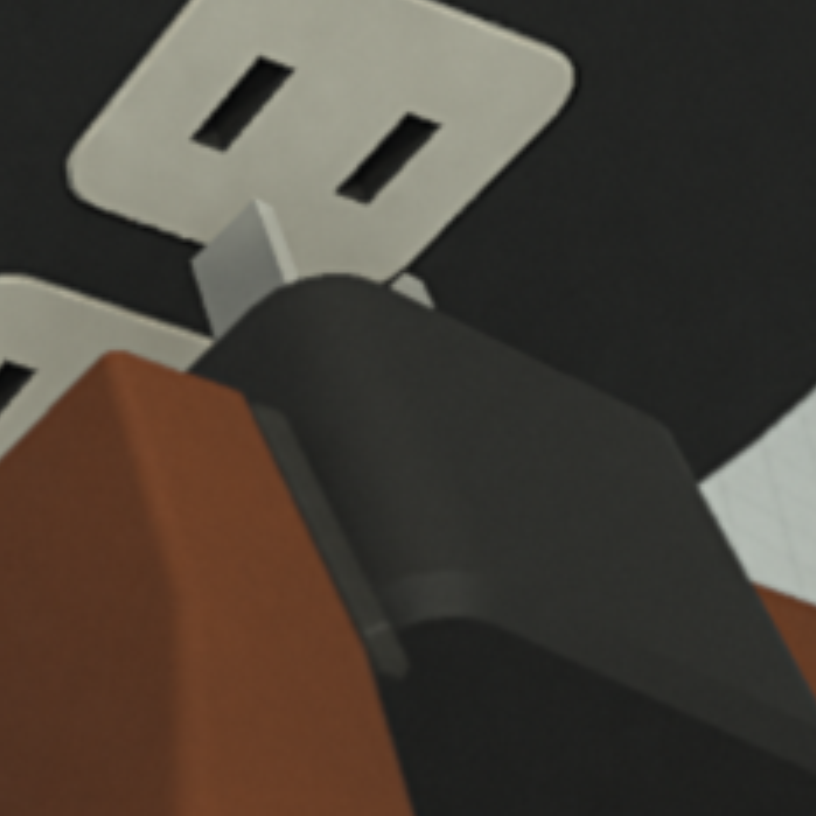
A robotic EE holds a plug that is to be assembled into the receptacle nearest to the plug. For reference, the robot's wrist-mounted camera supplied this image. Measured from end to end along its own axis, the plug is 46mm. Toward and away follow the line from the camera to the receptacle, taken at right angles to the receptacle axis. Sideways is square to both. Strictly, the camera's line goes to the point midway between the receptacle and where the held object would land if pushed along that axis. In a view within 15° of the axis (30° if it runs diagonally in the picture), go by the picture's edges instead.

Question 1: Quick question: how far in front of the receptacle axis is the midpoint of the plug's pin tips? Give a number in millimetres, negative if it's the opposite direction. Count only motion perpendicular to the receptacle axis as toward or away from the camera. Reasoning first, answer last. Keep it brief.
Leading end at [304, 268], receptacle at [315, 132]
Gap along the axis ≈ 10.2 mm
Pushed straight in, it lands at [260, 180]
Its miss has a component of 20.5 px away from the viewer
Scale that way ≈ 10.22 px/mm
Offset = 20.5 / 10.22 = 2.0 mm
Answer: -2.0
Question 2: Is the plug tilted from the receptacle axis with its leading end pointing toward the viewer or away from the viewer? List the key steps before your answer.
If it were straight, the plug would be seen about 45° from end-on
It's seen about 40° from end-on
Its back end leans 45 - 40 = 5° toward the viewer, so its leading end points away from the viewer
Answer: away
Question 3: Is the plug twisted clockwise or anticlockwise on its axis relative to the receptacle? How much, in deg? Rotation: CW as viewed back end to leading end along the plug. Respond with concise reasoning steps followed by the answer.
Across its leading end, its midline runs from [272, 299] to [337, 237]
Matched to the receptacle, that would run from [275, 300] to [335, 236]
So it's rolled about 4° clockwise
Answer: clockwise, 4 degrees
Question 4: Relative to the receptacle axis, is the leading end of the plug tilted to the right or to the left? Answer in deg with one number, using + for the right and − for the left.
+3
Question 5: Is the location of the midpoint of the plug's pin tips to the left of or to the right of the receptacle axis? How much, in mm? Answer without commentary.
left, 4.6 mm
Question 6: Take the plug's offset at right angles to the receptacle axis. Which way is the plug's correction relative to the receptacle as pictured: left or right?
Right
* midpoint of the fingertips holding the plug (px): [387, 576]
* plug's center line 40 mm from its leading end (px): [474, 711]
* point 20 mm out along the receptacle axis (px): [414, 314]
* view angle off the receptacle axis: 42 degrees
